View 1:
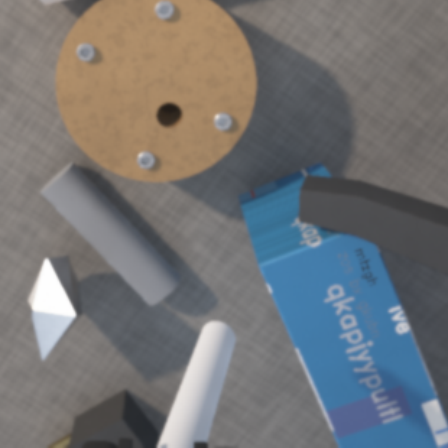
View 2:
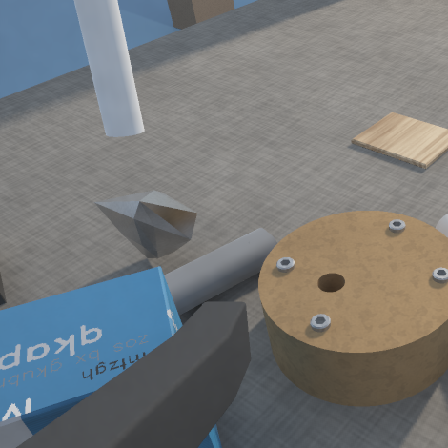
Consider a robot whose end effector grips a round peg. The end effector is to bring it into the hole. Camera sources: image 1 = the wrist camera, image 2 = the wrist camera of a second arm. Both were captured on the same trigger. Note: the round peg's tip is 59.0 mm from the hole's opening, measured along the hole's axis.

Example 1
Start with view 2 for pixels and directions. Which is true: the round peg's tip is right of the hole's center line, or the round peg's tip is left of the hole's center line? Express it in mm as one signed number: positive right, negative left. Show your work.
Tip at (125, 132), hole at (331, 282)
Gap along the axis ≈ 59.0 mm
Pushed straight in, it lands at (189, 313)
Its miss has a component of 145.4 px left
Scale that way ≈ 3.43 px/mm
Offset = 145.4 / 3.43 = 42.4 mm
=> -42.4

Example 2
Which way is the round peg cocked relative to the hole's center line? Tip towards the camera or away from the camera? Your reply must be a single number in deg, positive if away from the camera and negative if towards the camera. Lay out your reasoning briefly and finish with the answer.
If it were straight, the round peg would be seen about 65° from end-on
It's seen about 79° from end-on
Its tail end leans 79 - 65 = 14° away from the camera, so its tip points towards the camera
=> -14

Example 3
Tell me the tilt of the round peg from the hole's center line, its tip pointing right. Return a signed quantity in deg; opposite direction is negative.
-4

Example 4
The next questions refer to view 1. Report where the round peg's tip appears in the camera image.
(218, 336)

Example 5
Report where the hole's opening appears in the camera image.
(169, 115)

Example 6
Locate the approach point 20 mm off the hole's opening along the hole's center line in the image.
(168, 131)

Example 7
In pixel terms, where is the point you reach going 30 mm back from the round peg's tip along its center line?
(188, 426)

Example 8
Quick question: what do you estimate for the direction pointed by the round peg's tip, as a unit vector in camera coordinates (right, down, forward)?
[0.30, -0.22, 0.93]

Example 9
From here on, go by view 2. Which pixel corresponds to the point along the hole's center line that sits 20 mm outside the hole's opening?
(325, 231)

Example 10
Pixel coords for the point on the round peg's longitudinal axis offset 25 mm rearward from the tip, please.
(98, 12)

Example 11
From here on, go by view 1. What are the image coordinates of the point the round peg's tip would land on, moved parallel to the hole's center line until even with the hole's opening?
(205, 232)
